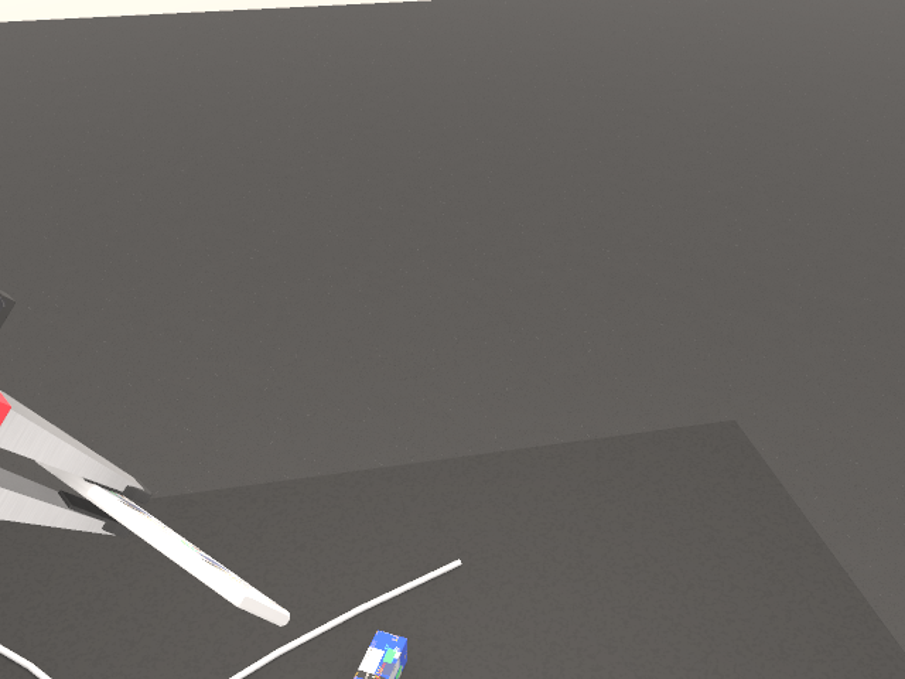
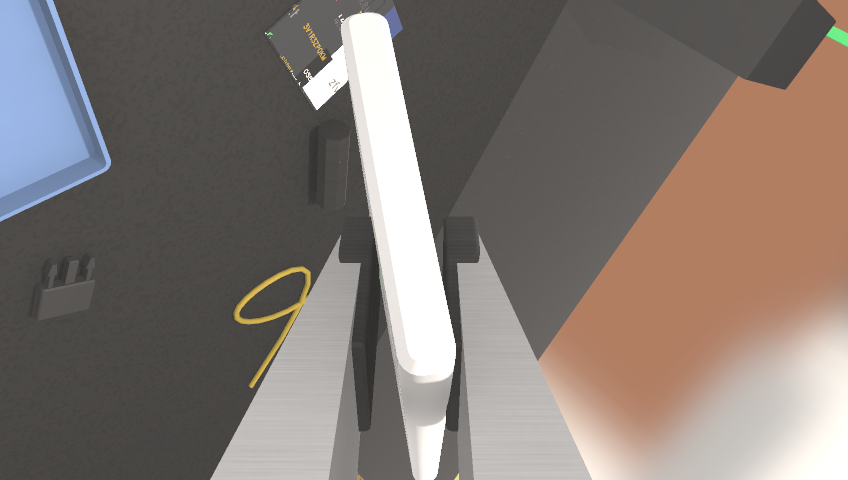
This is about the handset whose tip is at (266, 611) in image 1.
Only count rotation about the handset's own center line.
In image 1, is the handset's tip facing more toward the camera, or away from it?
toward
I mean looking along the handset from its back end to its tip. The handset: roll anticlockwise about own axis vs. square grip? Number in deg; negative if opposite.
10.5
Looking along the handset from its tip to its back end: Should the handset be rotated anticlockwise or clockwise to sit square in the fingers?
anticlockwise
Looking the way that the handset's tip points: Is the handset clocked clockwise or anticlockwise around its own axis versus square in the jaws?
anticlockwise
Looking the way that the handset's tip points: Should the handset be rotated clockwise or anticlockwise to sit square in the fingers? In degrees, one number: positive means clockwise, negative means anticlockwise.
10.5
